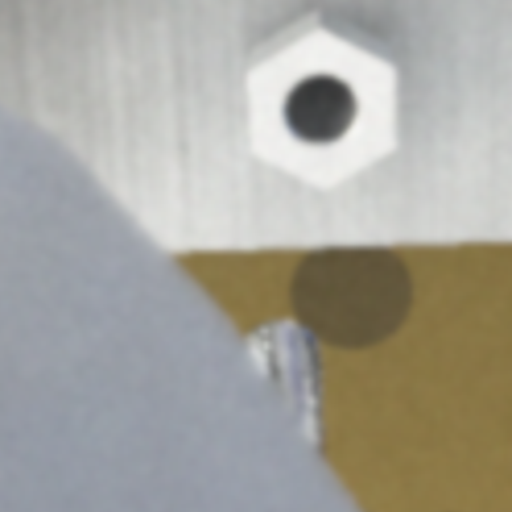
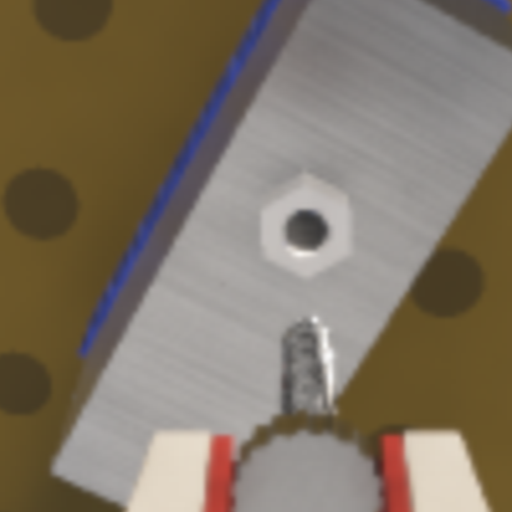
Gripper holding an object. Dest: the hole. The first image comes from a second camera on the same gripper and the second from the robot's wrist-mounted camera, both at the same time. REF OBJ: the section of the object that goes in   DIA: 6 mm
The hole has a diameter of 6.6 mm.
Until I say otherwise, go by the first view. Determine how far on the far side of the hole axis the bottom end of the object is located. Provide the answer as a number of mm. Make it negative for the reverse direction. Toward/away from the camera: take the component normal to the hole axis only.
2.1

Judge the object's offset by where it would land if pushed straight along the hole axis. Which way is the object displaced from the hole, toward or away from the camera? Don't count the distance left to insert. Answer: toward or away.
away

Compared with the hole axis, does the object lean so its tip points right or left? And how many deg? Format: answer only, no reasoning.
0.2 degrees left
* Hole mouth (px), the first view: (322, 110)
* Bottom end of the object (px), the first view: (279, 356)
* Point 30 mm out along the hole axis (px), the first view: (326, 246)
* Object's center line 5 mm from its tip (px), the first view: (279, 389)
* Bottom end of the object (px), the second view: (307, 340)
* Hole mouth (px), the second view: (305, 232)
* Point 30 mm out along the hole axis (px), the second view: (306, 319)
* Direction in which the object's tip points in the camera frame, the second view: [0.00, -0.46, 0.89]
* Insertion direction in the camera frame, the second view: [-0.01, -0.46, 0.89]
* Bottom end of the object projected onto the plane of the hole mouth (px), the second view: (305, 206)
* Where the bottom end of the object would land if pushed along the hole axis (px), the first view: (283, 134)
